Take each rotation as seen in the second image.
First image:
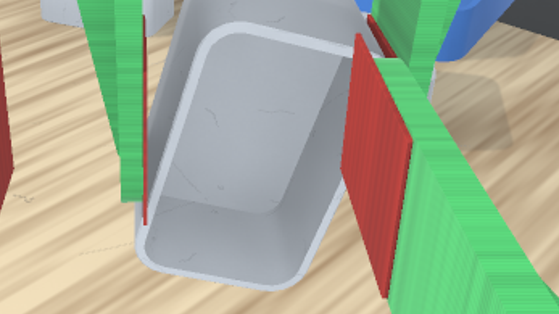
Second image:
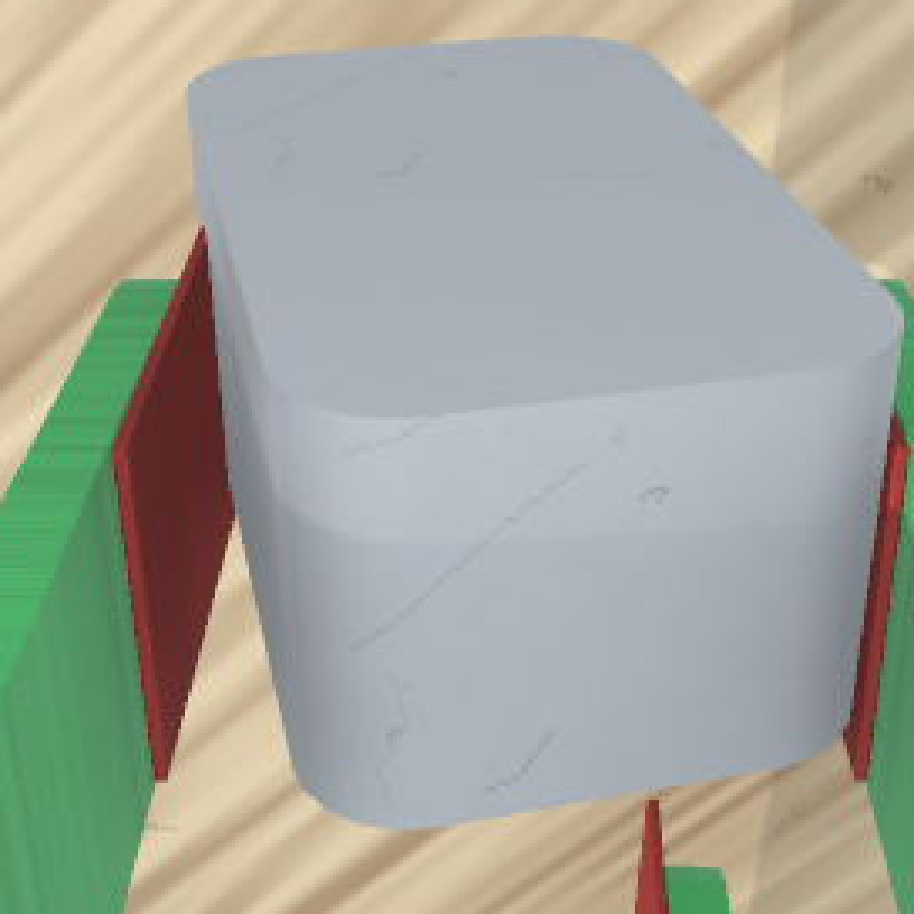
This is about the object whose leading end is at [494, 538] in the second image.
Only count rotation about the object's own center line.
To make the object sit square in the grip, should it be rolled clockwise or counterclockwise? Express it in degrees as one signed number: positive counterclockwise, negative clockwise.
-14

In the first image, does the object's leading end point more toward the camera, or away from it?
toward

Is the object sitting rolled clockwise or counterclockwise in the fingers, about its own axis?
counterclockwise
